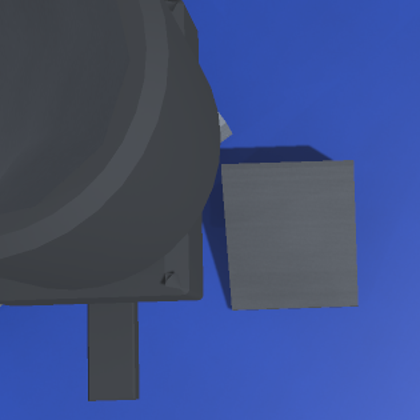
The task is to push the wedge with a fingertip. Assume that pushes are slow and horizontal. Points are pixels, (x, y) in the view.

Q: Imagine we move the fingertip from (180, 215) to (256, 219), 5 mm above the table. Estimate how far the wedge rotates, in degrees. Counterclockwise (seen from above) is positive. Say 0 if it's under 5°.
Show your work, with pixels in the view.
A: In the view, it goes mostly right.
The center of mass is at (291, 220).
The push's line passes through the center of mass.
Pushing right, through the center of mass, slides it with almost no turn.
Answer: 0
